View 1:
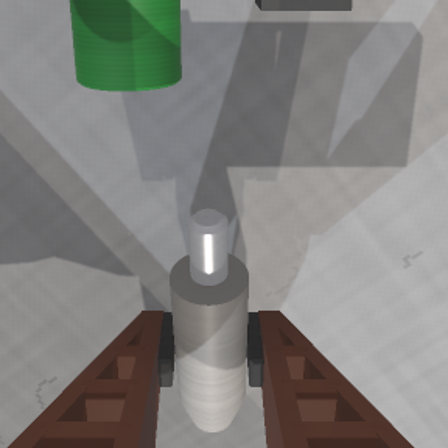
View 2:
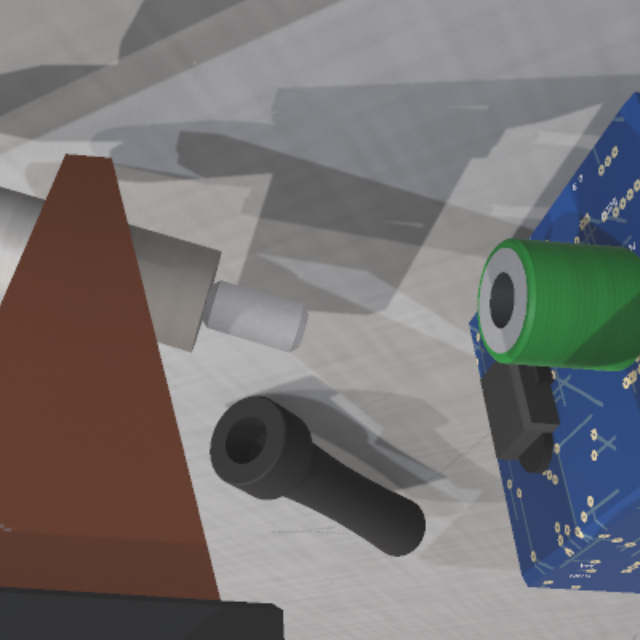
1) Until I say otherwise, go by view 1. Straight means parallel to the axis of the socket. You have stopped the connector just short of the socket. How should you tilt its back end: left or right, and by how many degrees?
Left, 2°

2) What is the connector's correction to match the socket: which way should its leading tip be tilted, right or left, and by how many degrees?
Right, 2 degrees

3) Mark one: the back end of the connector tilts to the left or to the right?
right

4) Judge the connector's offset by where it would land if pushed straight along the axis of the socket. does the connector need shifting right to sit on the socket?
no

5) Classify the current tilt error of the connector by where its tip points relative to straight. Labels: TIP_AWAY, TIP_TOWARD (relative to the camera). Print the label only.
TIP_TOWARD
